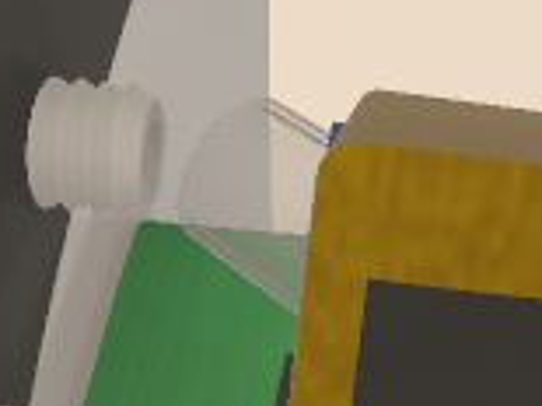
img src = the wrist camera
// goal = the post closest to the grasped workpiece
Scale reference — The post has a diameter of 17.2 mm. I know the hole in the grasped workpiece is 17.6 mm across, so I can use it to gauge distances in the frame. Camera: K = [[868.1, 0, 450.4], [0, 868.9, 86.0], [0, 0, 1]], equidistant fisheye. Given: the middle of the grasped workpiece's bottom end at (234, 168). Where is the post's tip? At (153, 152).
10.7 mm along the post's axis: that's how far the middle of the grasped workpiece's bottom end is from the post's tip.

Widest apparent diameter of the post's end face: 105 px
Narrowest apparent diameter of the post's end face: 24 px
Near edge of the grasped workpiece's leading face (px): (193, 149)
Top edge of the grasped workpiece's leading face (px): (268, 97)
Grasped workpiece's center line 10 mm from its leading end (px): (293, 208)
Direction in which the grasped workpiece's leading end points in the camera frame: [-0.82, -0.44, 0.37]
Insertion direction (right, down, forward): [-0.99, -0.08, -0.10]
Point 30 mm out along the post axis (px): (387, 171)
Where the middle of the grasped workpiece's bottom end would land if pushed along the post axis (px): (152, 161)
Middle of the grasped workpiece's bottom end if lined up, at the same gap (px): (235, 159)
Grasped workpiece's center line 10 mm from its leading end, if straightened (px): (313, 175)

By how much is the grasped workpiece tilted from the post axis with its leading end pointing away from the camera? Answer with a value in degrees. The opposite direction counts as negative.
+27

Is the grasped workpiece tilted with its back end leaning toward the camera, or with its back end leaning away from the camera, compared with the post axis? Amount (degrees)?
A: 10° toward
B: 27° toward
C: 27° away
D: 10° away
B

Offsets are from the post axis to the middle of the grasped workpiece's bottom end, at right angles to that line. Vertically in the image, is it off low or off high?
Low

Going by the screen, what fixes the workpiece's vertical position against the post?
Bring it higher

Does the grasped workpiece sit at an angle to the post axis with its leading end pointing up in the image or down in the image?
Up

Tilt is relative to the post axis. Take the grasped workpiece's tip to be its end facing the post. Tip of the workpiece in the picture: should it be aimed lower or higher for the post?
lower

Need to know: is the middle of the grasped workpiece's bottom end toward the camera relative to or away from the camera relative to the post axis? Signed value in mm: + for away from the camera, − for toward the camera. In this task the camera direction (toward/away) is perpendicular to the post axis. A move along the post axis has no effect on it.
-0.3
